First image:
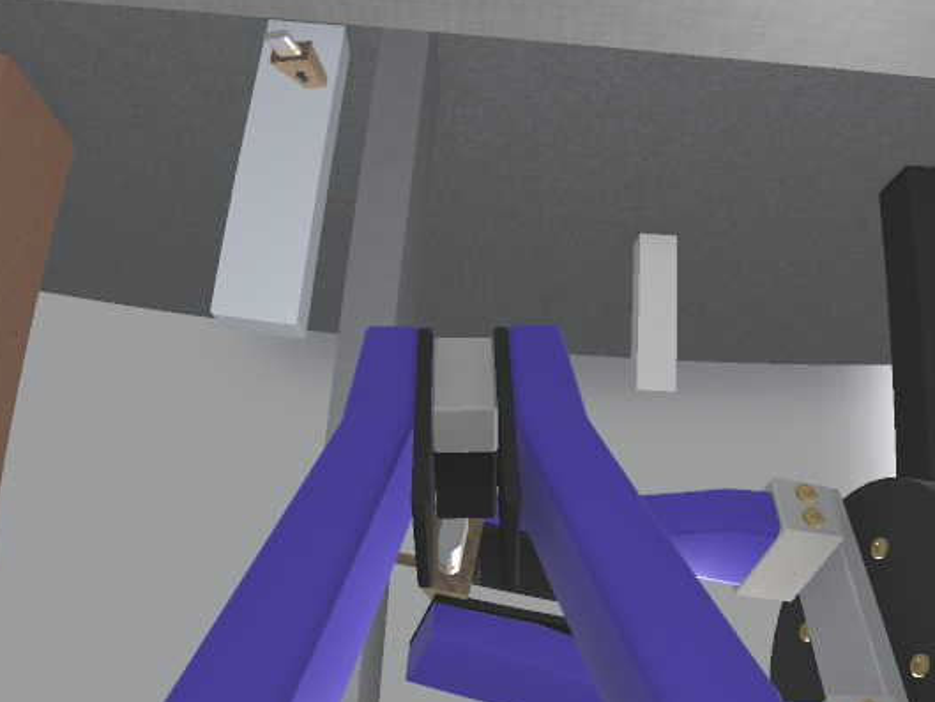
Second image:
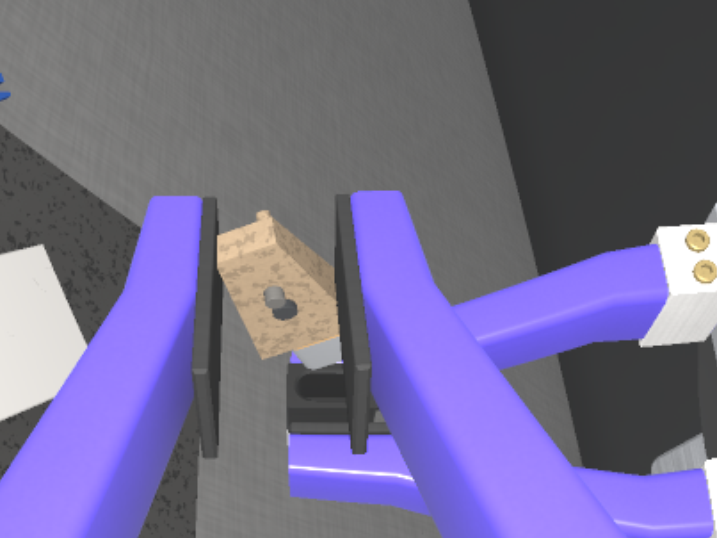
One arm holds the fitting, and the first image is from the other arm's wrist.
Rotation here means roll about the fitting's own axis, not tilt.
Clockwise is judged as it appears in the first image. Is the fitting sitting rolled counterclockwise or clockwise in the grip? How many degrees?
clockwise, 7°
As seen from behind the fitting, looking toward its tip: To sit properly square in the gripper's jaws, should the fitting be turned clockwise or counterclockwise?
clockwise
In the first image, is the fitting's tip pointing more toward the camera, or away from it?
toward
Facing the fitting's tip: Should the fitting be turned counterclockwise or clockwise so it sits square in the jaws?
counterclockwise
